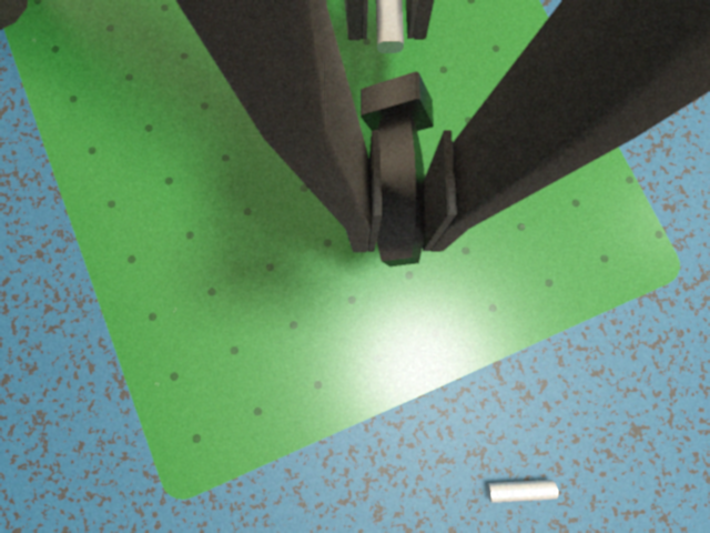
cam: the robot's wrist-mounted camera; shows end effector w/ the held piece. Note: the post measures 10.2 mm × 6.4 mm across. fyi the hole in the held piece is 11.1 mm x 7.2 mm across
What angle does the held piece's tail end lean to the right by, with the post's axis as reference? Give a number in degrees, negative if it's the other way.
-1

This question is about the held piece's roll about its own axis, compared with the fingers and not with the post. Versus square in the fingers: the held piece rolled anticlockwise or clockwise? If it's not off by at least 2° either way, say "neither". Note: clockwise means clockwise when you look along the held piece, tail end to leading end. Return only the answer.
Anticlockwise

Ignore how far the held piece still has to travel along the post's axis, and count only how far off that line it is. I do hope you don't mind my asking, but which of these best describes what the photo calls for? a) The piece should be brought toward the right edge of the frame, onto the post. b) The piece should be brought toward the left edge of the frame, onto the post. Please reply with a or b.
b

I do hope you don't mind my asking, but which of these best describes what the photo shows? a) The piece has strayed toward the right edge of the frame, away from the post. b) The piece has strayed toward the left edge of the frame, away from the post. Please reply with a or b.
a

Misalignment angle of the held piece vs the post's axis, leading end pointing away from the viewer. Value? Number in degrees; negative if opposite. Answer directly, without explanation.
+2

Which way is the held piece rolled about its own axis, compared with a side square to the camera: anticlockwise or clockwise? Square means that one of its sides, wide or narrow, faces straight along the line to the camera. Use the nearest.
Anticlockwise

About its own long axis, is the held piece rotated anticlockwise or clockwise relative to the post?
Anticlockwise

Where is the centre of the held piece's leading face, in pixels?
(397, 94)

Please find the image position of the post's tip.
(390, 47)

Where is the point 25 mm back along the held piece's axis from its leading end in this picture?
(398, 155)

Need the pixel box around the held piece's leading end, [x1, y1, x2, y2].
[359, 69, 433, 116]

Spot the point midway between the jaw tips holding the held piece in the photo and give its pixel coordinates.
(397, 219)

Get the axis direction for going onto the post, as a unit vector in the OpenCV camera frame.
[-0.01, -0.97, 0.24]

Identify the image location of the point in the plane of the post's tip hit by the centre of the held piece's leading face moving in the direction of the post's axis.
(395, 46)

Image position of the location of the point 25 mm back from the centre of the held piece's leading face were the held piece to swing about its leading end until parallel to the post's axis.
(399, 156)
